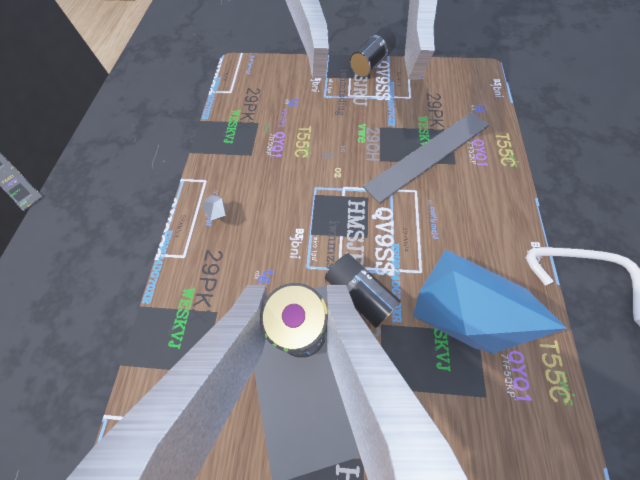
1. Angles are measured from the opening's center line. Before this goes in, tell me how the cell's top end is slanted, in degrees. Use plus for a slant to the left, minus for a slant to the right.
-2°
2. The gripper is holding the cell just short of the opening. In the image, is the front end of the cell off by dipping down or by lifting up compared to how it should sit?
up
